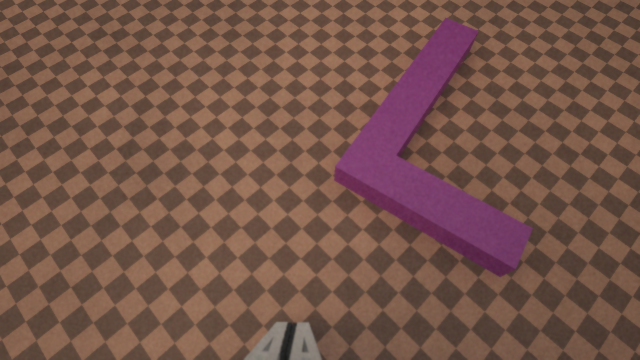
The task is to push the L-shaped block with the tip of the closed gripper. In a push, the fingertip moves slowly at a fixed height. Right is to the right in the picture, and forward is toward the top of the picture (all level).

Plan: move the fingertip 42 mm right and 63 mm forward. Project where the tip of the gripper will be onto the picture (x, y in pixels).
(401, 167)

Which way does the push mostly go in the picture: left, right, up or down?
up

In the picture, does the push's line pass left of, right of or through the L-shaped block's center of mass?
Through it

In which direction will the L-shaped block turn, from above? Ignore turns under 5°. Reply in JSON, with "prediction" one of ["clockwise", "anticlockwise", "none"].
{"prediction": "none"}
